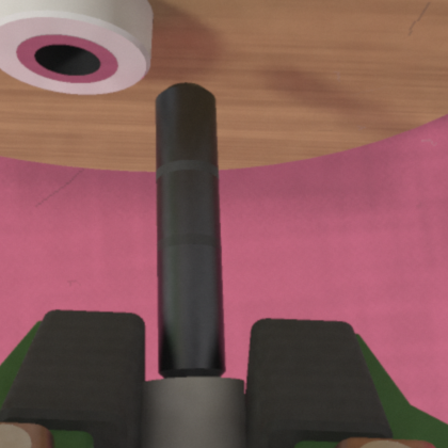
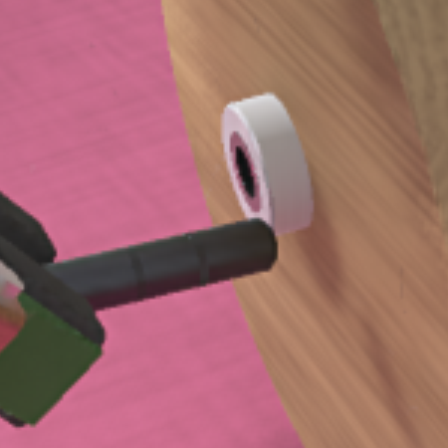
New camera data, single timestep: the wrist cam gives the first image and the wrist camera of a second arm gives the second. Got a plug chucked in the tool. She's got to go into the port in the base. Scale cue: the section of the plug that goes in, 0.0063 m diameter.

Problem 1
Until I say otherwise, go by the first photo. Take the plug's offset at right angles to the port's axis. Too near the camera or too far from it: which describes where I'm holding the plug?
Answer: Too far from it.
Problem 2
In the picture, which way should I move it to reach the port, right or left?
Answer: left
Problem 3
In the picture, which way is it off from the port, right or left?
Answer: right
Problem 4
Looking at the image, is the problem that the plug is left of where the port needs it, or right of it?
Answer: It's right of it.
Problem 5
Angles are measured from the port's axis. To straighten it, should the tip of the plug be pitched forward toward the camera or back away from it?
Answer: The tip should be pitched forward toward the camera.
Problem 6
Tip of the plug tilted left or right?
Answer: Left
